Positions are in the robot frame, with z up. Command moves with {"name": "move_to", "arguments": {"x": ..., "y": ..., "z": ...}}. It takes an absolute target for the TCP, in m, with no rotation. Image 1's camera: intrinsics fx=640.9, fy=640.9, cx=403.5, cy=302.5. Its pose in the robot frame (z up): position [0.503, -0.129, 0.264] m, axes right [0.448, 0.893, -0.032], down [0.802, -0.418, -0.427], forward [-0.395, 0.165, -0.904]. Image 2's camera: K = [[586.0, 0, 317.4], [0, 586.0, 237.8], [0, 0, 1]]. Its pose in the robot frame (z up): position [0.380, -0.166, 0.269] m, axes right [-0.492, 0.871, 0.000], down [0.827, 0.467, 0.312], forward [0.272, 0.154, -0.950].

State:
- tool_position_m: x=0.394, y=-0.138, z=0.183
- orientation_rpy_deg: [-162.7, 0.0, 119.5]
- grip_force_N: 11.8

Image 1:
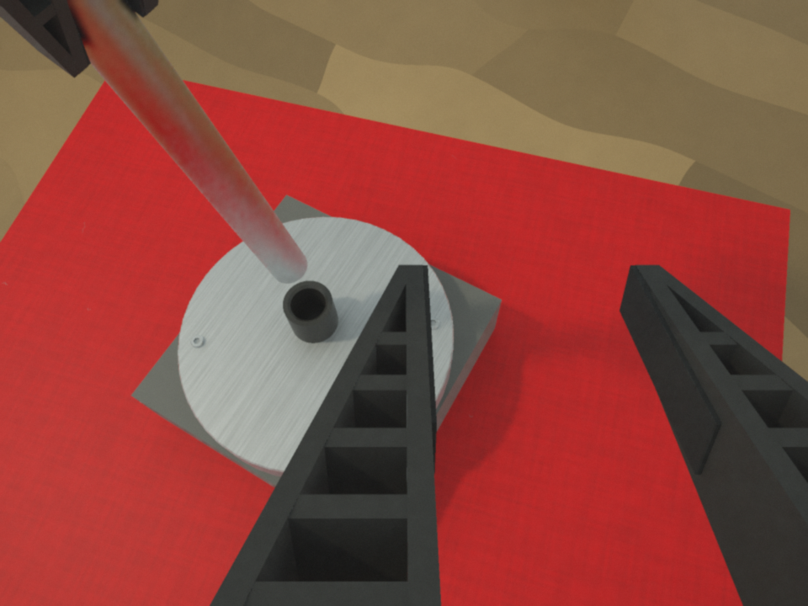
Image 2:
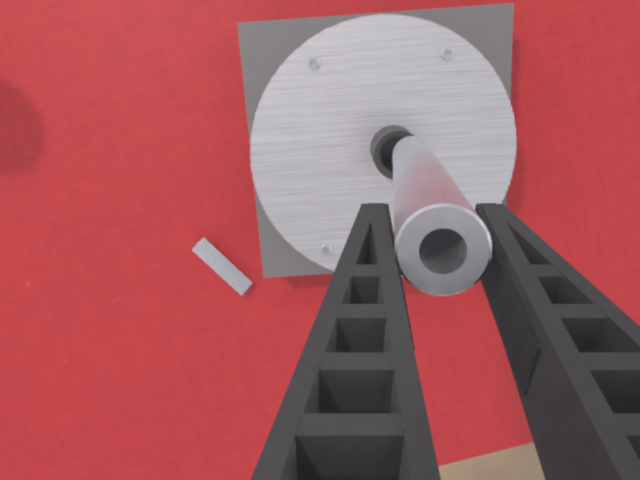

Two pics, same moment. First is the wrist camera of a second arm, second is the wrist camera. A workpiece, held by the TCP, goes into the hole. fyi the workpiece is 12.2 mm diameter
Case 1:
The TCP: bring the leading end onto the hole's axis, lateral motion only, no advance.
{"name": "move_to", "arguments": {"x": 0.398, "y": -0.137, "z": 0.183}}

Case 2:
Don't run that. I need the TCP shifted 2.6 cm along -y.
{"name": "move_to", "arguments": {"x": 0.394, "y": -0.164, "z": 0.183}}
